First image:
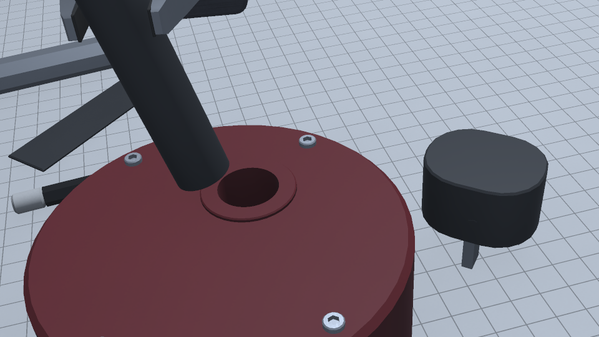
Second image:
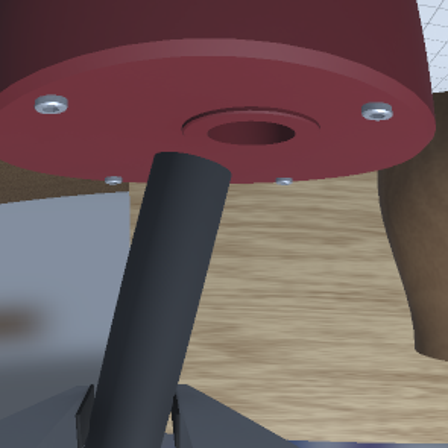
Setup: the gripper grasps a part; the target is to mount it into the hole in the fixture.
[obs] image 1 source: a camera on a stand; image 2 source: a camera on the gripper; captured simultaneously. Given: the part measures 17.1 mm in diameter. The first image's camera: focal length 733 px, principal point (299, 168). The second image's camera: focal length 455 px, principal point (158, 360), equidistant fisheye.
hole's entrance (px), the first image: (248, 186)
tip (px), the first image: (203, 172)
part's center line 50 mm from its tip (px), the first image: (128, 29)
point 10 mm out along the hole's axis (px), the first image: (244, 161)
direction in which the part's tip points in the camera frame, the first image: [0.32, 0.76, 0.56]
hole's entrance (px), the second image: (251, 134)
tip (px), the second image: (192, 165)
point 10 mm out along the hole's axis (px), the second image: (252, 177)
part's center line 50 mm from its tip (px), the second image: (136, 388)
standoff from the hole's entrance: 7.5 mm
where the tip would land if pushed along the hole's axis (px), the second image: (192, 133)
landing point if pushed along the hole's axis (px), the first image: (206, 191)
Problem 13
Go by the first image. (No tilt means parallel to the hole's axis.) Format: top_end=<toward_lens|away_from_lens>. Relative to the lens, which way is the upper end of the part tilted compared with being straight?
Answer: top_end=away_from_lens
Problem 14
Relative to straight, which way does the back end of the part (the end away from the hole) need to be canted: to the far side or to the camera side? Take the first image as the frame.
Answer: Camera side
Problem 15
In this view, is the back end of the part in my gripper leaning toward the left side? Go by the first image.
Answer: Yes
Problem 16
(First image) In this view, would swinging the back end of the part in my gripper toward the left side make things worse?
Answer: Yes
